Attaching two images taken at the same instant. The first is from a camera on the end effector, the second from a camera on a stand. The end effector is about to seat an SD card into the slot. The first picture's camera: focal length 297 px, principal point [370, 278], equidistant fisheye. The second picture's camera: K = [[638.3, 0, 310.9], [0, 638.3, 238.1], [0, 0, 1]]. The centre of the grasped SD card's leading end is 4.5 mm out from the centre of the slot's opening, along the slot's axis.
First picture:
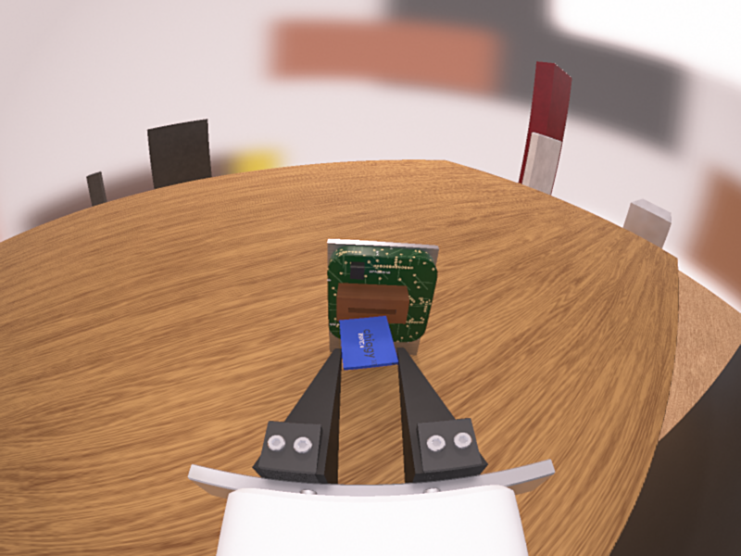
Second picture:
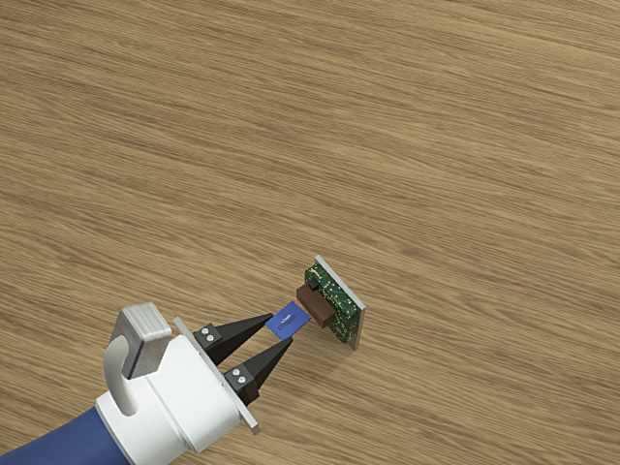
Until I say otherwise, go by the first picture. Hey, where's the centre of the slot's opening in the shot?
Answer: [372, 311]
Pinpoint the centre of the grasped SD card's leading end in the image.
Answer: [362, 319]
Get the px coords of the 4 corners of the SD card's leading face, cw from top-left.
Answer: [339, 320], [385, 315], [385, 318], [339, 323]
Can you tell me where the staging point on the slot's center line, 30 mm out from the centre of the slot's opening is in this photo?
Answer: [373, 352]
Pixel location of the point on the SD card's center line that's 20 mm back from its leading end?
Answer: [367, 347]
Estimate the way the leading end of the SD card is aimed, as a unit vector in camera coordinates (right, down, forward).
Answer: [-0.13, -0.53, 0.84]
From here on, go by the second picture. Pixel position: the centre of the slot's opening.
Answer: [309, 309]
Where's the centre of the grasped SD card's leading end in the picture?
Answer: [301, 309]
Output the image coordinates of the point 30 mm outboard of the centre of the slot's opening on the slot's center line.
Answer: [281, 328]
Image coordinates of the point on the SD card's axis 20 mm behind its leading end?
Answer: [284, 324]
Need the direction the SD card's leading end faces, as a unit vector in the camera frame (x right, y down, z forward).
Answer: [0.71, -0.59, 0.39]
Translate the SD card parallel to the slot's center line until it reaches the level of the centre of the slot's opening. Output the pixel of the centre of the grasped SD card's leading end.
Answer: [305, 306]
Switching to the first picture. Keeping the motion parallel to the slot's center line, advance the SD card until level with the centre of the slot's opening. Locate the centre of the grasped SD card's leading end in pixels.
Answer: [363, 314]
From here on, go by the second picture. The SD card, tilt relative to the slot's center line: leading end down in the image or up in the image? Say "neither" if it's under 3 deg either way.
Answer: Up
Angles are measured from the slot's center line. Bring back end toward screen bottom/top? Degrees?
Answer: Toward screen top, 7°
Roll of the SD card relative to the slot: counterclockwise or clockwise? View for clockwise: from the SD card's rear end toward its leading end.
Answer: Counterclockwise
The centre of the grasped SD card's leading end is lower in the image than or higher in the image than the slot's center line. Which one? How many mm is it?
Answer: 3.6 mm higher
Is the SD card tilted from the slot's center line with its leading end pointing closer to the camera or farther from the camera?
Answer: Farther
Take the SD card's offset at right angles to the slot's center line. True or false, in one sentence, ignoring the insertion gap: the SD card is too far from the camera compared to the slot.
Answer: True, it is too far from the camera.
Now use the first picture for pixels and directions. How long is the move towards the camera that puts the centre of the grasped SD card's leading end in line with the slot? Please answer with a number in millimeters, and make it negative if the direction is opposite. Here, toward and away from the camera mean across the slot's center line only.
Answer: 1.9
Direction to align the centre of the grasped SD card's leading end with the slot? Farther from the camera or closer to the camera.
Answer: Closer
